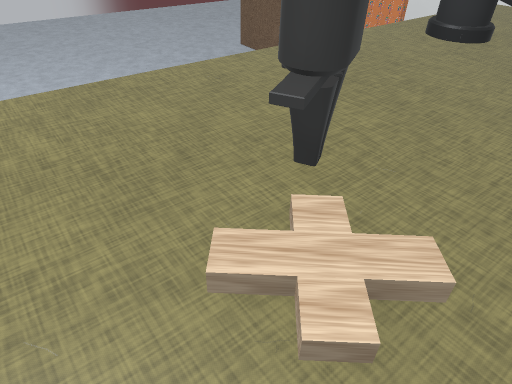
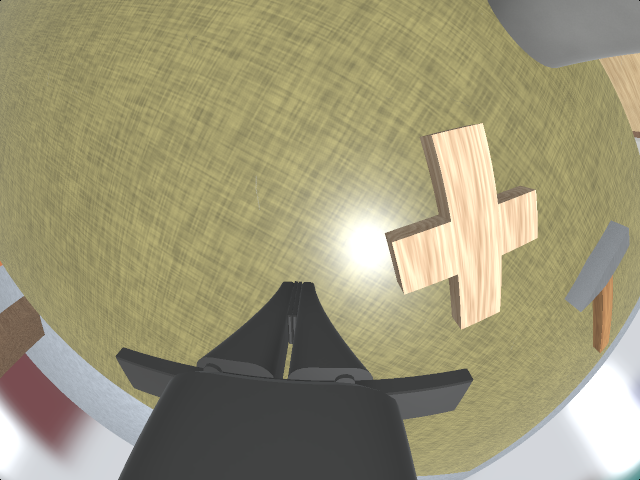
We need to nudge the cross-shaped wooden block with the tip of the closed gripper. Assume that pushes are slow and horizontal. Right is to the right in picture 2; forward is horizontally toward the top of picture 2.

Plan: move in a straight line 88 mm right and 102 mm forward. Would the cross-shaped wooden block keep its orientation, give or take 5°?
No
